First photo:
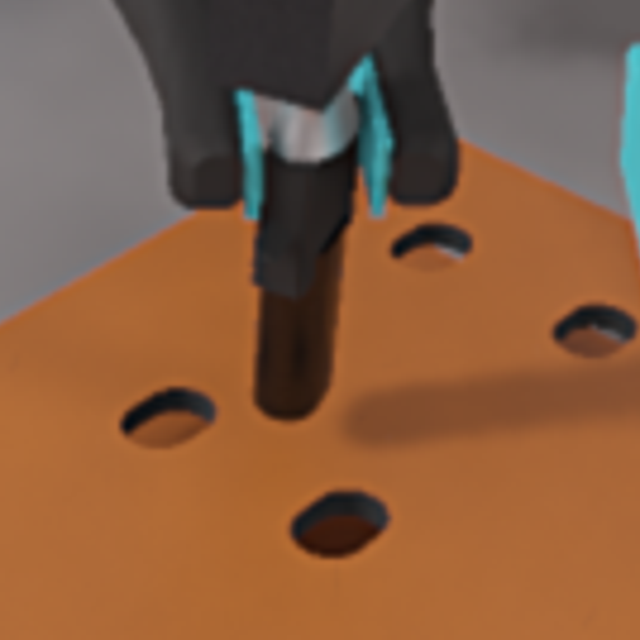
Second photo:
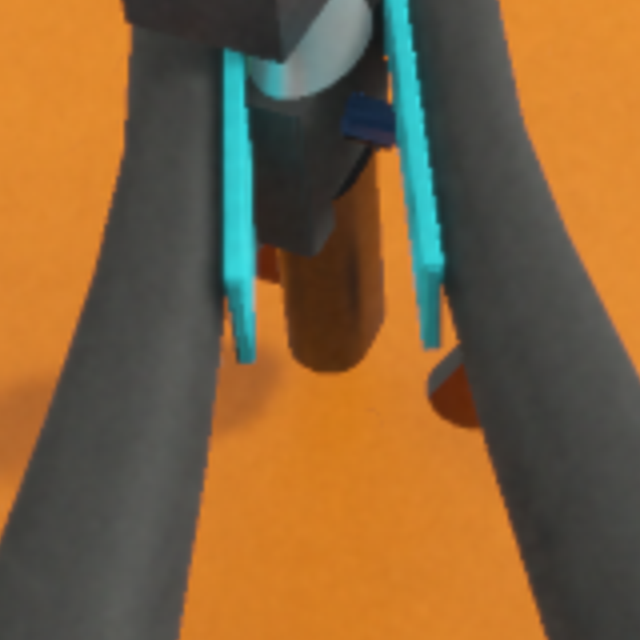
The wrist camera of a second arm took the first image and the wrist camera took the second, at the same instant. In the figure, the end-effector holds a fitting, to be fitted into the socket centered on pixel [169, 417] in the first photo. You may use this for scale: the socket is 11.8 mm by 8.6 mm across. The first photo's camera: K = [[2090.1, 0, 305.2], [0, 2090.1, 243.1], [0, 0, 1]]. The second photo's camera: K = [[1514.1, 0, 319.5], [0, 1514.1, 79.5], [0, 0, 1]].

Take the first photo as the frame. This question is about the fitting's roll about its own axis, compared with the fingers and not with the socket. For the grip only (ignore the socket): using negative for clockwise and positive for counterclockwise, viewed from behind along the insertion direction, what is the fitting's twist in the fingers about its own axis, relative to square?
-28°
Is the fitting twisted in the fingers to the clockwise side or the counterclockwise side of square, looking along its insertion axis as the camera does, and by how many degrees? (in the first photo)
the clockwise side, 28 degrees
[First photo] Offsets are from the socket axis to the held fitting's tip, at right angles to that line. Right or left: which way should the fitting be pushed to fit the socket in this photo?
It should be pushed to the left.
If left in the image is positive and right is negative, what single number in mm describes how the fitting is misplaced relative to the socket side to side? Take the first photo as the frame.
-13 mm
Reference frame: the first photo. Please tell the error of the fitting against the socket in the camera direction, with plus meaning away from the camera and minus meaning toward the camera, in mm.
-1 mm
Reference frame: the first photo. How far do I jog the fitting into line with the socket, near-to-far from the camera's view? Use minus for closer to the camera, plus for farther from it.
+1 mm
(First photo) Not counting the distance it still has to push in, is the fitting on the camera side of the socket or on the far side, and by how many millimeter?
On the camera side, 1 mm.
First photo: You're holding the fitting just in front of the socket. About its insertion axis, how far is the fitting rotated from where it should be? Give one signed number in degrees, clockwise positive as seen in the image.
-19°
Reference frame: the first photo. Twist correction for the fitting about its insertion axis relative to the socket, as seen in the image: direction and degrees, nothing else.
clockwise 19°
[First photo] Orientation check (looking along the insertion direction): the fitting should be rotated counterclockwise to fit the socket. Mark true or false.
False
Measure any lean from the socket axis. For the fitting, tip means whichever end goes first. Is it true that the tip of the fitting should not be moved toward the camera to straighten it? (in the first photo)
No
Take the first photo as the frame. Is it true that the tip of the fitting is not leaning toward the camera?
Yes
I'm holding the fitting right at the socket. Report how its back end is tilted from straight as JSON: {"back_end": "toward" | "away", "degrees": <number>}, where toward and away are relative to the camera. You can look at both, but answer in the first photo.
{"back_end": "toward", "degrees": 2}
